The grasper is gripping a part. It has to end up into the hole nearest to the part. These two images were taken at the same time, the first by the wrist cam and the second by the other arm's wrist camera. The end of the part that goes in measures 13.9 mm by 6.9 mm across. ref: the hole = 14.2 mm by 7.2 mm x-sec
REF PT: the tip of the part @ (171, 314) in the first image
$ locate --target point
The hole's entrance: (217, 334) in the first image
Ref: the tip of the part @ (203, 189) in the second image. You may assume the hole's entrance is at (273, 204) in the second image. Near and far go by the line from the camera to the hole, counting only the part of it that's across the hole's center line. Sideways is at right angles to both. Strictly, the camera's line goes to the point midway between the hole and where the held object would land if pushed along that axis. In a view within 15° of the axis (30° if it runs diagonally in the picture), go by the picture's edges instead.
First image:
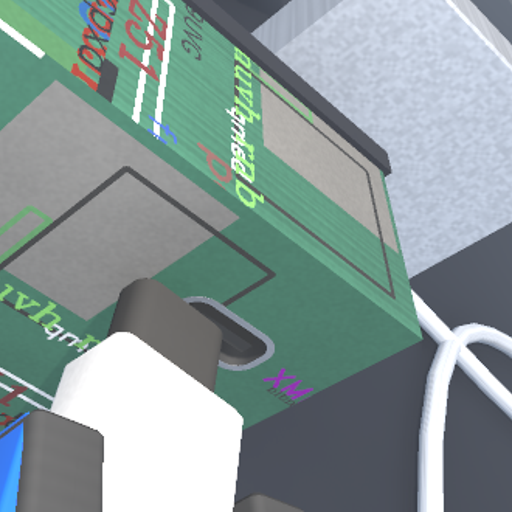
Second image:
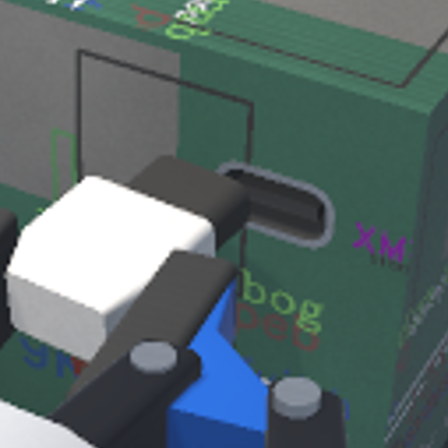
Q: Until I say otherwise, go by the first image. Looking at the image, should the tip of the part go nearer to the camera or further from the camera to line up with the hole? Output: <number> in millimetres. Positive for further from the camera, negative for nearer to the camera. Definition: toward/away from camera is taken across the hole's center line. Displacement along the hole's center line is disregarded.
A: +6
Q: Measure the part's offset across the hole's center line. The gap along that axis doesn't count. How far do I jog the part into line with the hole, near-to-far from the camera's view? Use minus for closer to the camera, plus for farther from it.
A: +6 mm
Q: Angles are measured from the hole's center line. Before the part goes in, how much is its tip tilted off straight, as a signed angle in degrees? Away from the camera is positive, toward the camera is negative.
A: +2°
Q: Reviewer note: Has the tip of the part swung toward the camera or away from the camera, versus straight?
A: The tip has swung 2° away from the camera.
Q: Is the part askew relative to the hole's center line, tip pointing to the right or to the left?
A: Right
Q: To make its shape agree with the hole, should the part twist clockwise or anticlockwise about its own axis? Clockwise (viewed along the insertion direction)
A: Clockwise
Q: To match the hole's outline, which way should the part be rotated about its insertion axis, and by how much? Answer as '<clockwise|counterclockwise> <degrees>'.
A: clockwise 2
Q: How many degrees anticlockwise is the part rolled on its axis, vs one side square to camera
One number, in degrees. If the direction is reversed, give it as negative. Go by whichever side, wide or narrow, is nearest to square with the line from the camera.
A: -33
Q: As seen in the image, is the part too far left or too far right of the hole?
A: Too far left
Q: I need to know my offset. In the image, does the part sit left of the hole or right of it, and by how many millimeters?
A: Left of it, 6 mm
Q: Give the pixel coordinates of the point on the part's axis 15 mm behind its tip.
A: (146, 426)
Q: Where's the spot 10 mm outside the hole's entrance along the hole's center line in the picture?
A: (216, 406)
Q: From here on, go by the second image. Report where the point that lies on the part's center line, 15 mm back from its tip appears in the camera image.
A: (131, 253)
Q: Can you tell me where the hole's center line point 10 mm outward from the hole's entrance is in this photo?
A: (236, 247)
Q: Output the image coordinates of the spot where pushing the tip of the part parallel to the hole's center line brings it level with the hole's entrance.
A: (210, 180)
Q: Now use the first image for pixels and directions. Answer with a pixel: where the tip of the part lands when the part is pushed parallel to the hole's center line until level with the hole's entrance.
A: (172, 301)
